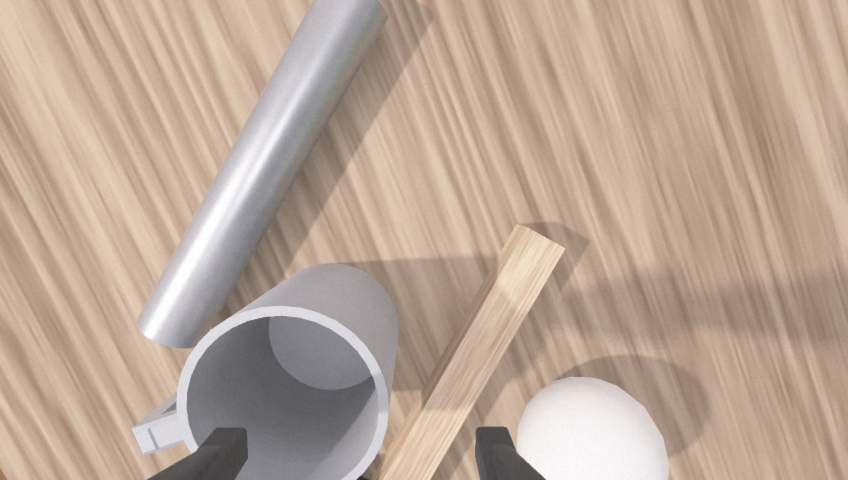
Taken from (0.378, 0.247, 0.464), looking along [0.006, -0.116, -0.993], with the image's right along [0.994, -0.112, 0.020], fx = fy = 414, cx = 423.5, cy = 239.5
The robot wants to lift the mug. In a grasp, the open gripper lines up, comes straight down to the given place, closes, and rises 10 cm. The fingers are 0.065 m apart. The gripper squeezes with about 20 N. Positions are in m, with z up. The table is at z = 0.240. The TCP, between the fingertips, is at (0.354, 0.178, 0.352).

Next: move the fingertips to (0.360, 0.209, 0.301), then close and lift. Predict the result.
A finger hits the mug on the way in.

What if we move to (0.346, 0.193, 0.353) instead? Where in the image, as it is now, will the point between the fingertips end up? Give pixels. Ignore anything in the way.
(325, 400)
